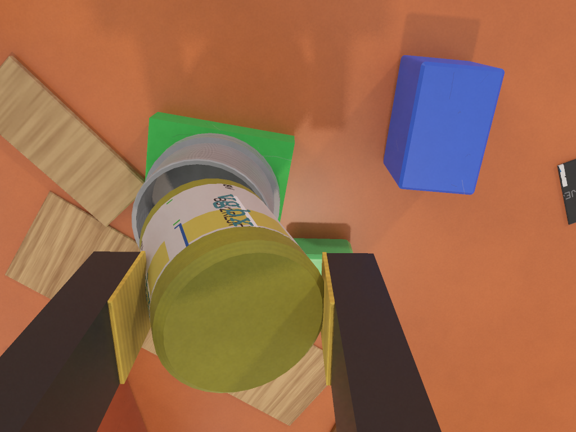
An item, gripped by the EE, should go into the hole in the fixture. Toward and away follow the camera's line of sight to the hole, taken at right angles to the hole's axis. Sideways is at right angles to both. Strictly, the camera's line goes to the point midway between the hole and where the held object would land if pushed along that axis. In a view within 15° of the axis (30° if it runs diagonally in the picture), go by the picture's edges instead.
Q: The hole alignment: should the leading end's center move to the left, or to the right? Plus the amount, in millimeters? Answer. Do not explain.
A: Left, 3 mm
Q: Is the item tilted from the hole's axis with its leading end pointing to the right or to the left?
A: Left
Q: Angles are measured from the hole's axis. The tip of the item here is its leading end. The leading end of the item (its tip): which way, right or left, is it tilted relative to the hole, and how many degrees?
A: Left, 19°
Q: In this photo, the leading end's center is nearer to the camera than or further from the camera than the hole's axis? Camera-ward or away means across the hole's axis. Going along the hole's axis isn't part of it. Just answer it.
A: Nearer
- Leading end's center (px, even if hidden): (208, 239)
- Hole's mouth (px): (201, 227)
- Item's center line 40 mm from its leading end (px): (241, 313)
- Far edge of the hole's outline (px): (181, 279)
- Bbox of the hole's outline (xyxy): [136, 164, 267, 284]
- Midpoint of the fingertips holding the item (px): (235, 287)
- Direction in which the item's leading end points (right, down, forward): [-0.33, -0.38, 0.86]
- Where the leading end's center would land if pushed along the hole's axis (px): (213, 225)
